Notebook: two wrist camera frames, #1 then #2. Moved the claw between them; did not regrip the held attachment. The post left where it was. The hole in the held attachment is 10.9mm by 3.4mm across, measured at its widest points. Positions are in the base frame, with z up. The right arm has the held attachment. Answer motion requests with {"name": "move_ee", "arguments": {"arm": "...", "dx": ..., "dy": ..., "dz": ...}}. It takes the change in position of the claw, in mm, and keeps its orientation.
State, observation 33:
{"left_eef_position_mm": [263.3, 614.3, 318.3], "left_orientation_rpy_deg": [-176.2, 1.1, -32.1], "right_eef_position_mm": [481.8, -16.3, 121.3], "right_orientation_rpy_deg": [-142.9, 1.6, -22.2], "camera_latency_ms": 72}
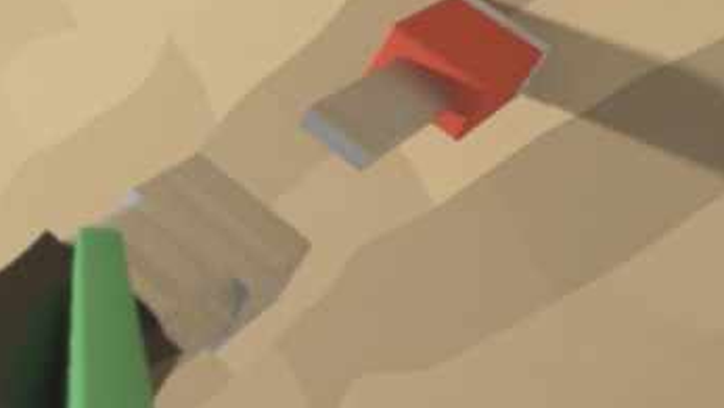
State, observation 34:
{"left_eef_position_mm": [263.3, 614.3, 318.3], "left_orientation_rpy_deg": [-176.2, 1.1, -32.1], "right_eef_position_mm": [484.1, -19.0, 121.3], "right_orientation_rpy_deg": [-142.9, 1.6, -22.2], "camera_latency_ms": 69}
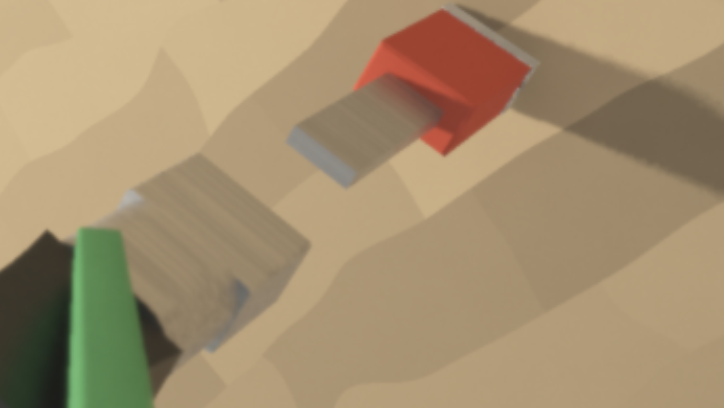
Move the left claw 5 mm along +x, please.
{"name": "move_ee", "arguments": {"arm": "left", "dx": 5.0, "dy": 0.0, "dz": 0.0}}
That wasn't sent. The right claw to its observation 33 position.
{"name": "move_ee", "arguments": {"arm": "right", "dx": -2.3, "dy": 2.7, "dz": 0.0}}
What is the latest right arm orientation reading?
[-142.9, 1.6, -22.2]
